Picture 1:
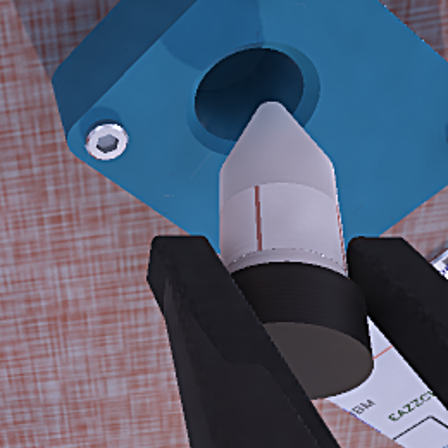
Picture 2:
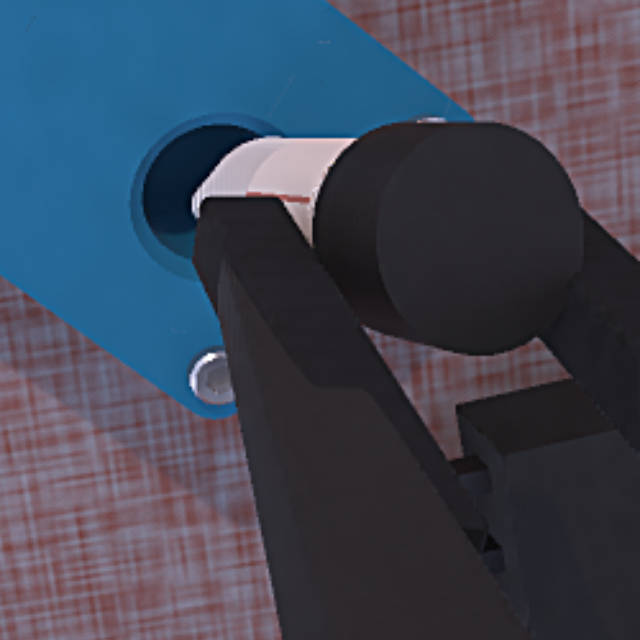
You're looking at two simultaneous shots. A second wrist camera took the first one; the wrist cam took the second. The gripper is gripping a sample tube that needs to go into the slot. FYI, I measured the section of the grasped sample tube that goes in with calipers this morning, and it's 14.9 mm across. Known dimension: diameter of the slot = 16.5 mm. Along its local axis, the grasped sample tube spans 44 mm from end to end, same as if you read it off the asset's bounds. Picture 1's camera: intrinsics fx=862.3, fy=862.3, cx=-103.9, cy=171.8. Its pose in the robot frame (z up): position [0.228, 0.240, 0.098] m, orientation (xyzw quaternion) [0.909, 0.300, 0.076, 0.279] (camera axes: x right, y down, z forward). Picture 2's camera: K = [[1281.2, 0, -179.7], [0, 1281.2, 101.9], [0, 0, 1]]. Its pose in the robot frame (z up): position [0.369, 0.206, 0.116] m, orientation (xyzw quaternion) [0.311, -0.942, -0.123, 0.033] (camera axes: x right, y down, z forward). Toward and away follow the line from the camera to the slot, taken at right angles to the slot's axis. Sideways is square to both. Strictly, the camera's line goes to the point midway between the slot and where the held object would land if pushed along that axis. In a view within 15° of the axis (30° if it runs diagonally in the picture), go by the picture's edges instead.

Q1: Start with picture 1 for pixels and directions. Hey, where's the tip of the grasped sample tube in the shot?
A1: [270, 110]

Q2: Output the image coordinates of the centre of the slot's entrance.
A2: [252, 101]

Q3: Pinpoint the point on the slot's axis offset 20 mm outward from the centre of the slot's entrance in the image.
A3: [298, 173]

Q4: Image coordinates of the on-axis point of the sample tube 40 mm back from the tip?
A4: [287, 338]

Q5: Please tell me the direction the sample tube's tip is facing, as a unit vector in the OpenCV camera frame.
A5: [0.22, -0.74, 0.63]

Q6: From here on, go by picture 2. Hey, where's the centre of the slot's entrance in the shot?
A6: [220, 199]

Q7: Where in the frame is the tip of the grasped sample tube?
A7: [207, 204]

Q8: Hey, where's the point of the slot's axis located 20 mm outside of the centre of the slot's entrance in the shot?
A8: [279, 267]

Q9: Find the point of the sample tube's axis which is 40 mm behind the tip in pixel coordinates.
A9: [451, 234]

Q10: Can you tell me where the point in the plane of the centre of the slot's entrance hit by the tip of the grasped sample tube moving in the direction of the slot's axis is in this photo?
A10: [201, 197]

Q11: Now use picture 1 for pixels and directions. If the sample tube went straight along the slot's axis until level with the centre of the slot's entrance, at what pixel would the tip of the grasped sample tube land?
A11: [265, 102]

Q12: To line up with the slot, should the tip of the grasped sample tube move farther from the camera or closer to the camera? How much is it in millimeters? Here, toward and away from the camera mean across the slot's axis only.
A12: Closer, 1.5 mm

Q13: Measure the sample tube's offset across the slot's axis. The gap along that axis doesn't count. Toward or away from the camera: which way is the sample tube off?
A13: Away from the camera

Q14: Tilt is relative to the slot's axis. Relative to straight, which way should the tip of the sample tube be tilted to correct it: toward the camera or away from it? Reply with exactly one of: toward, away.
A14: away

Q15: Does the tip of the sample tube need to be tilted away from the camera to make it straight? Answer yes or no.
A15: yes

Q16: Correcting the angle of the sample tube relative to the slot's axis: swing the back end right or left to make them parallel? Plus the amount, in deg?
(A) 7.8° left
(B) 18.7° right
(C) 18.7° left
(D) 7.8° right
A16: B
